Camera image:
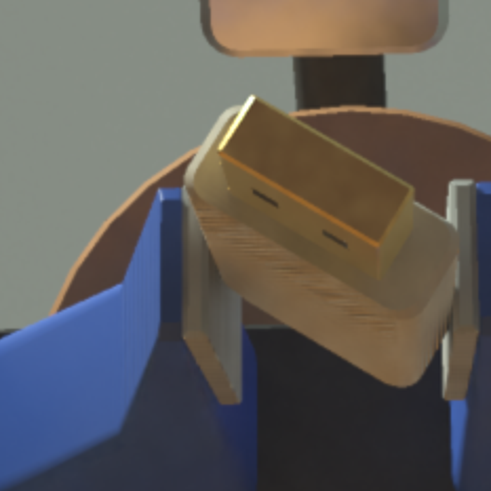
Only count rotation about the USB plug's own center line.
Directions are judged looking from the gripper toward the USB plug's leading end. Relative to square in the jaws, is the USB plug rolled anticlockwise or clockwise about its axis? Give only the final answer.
anticlockwise

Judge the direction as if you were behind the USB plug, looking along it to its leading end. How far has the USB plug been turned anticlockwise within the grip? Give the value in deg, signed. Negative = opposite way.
32

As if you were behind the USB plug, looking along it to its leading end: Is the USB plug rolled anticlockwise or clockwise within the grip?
anticlockwise

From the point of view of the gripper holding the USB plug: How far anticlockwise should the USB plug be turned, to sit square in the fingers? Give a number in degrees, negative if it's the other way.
-32
